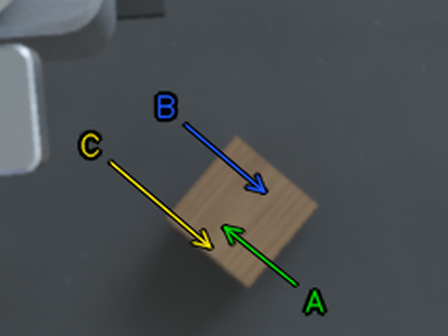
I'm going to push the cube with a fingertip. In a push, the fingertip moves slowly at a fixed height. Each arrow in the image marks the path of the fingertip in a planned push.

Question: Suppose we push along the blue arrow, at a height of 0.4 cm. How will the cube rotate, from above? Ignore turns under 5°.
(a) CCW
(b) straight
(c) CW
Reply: c
